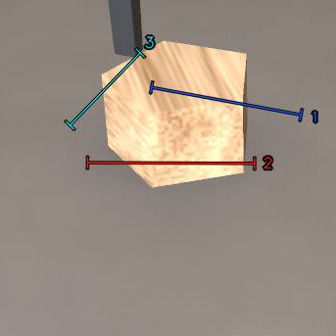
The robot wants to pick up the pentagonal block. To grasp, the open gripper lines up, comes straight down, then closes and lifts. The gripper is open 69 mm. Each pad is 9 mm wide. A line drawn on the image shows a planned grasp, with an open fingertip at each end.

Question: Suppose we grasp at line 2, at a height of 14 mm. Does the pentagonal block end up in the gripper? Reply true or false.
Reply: false
